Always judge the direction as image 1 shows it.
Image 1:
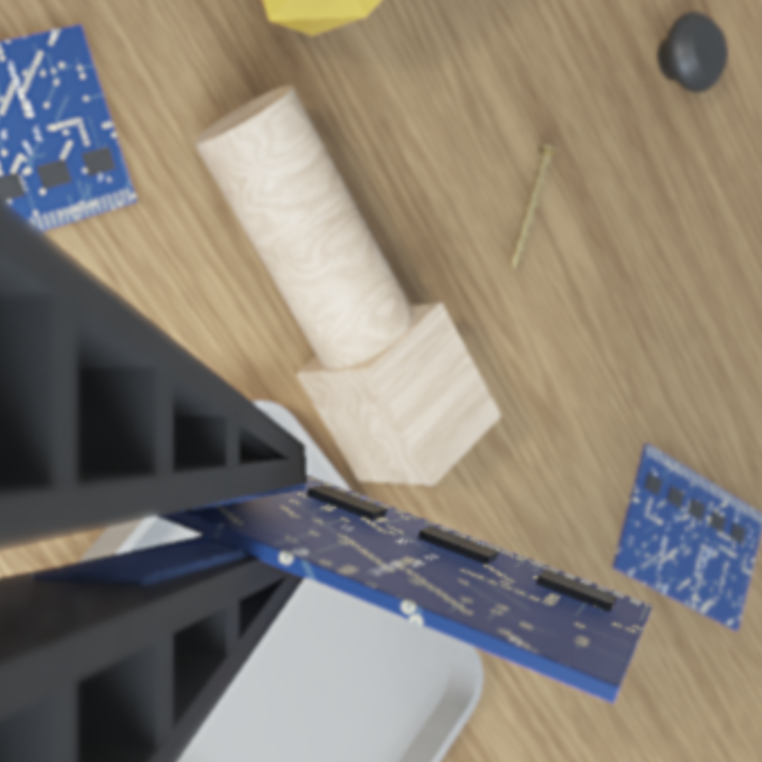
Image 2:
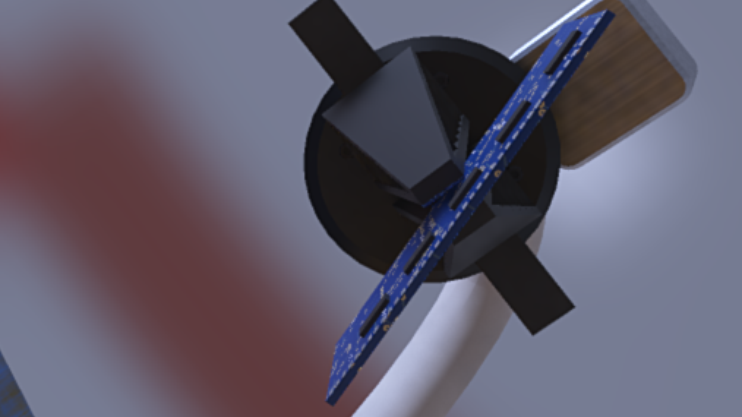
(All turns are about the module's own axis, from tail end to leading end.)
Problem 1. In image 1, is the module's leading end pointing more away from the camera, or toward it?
away

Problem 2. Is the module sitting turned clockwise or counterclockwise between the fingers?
clockwise

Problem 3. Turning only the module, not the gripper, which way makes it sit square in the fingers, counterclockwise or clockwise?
counterclockwise
